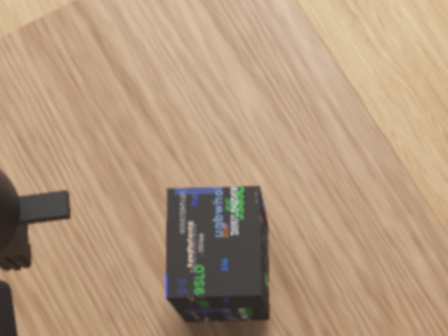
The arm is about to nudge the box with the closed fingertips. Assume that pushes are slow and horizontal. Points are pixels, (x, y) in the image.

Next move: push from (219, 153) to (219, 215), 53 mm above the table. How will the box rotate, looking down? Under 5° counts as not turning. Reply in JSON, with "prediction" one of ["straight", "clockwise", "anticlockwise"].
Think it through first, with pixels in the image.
In the image, it goes mostly down.
The center of mass is at (220, 257). Projected to the push's height, it's at (218, 252).
The push's line passes through the center of mass.
Pushing down, through the center of mass, slides it with almost no turn.
Answer: {"prediction": "straight"}
